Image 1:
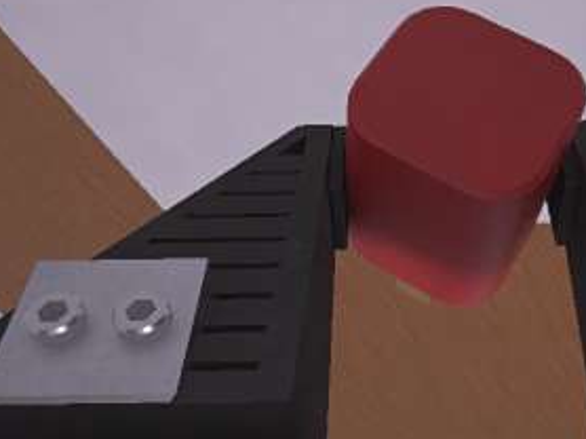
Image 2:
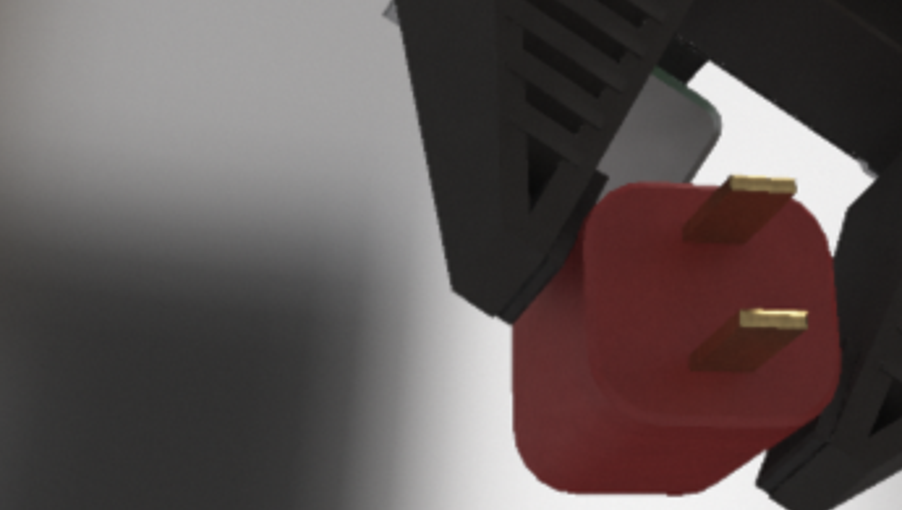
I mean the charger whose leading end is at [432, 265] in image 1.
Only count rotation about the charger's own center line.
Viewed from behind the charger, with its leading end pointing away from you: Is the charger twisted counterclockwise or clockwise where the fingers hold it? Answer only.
Clockwise
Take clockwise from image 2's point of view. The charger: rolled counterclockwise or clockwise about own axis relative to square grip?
Counterclockwise
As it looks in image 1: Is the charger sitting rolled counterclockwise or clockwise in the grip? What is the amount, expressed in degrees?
31° clockwise
